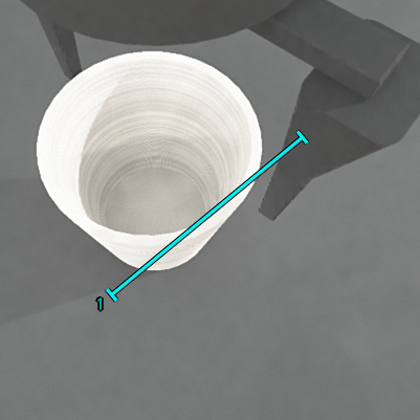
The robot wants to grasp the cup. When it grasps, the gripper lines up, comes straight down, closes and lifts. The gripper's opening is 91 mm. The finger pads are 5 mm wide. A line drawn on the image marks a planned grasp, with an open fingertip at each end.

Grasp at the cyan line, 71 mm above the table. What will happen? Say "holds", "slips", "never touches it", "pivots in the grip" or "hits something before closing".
slips
